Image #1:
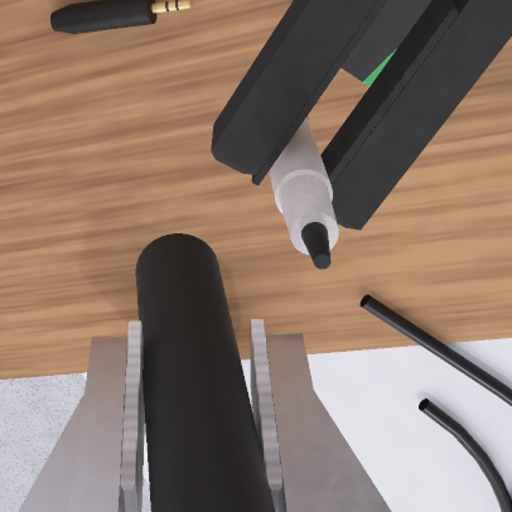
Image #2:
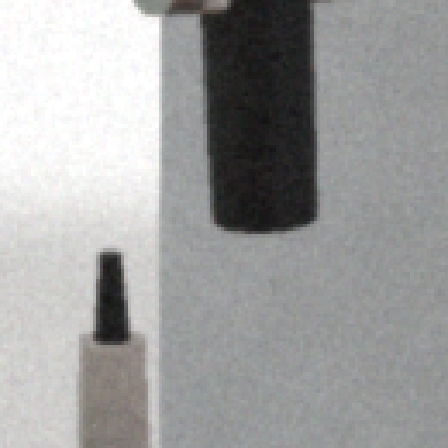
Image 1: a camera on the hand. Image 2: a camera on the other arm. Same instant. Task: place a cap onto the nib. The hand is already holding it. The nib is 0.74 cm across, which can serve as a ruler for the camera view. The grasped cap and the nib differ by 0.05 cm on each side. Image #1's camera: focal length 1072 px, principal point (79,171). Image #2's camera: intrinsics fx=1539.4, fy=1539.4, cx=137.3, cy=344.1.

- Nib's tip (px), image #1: (322,261)
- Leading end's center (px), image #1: (177,270)
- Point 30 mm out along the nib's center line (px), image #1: (357,387)
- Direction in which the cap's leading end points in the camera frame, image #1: [0.02, -0.36, 0.93]
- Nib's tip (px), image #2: (110,253)
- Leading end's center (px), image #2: (264,219)
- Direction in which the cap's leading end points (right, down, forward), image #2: [0.07, 0.93, 0.35]
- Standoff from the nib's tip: 0.5 mm
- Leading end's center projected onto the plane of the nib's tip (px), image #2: (264,223)
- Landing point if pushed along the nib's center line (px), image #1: (177,268)
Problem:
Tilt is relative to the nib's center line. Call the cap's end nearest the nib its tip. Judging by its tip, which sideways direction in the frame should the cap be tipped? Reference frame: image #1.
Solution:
Right
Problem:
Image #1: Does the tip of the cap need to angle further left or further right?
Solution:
Further right
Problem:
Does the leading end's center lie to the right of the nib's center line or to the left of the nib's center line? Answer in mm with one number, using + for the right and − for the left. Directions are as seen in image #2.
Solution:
15.5
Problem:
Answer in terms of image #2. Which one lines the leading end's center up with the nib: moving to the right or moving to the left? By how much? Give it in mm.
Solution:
15.5 mm left
